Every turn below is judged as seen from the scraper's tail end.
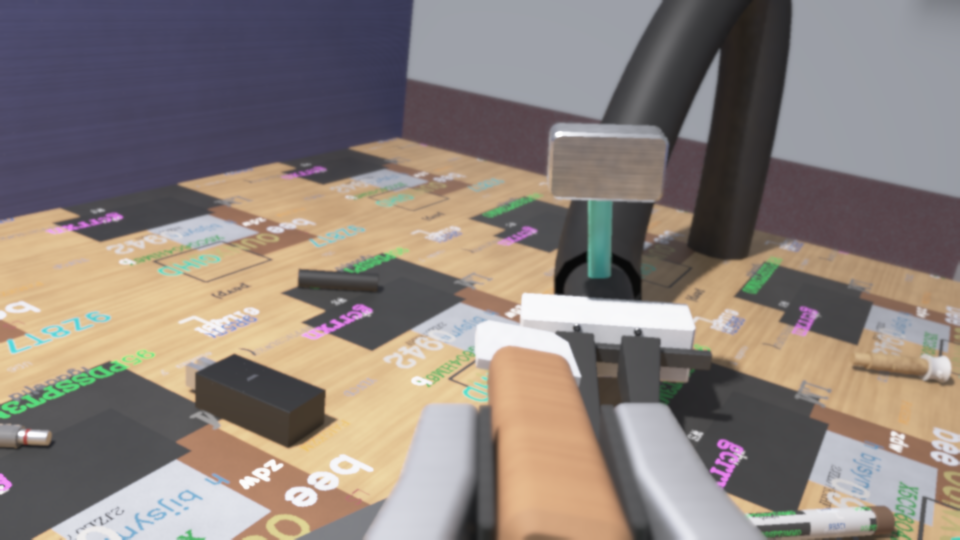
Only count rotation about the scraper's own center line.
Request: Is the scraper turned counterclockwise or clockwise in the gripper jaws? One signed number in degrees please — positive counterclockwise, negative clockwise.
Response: -11
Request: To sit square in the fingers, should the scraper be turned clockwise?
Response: no
